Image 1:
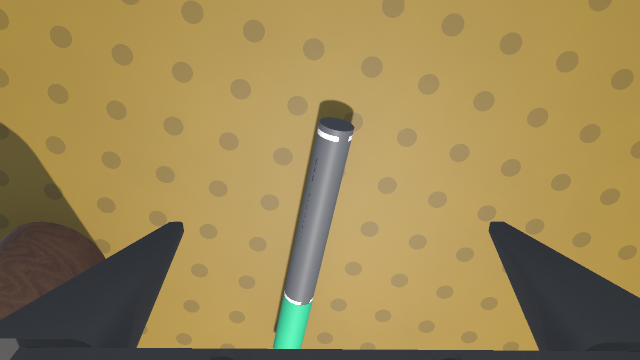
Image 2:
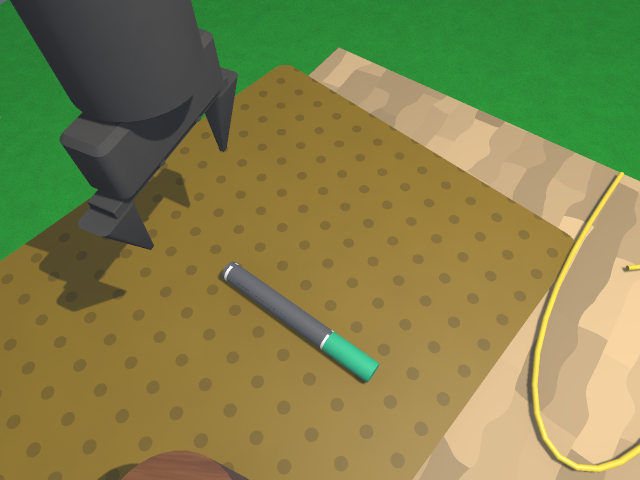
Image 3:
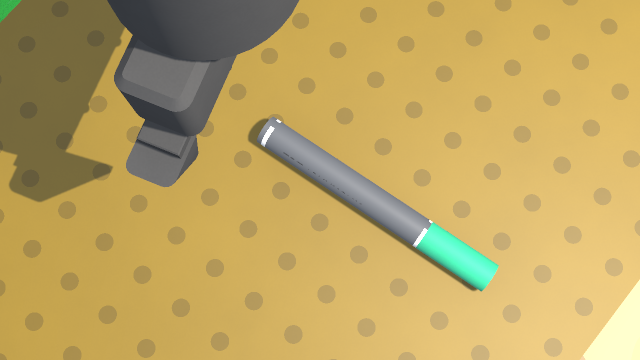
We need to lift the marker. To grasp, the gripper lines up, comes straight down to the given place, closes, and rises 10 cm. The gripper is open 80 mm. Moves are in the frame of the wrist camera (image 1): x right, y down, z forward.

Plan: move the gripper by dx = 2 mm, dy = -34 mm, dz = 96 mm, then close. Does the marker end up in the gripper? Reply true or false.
true
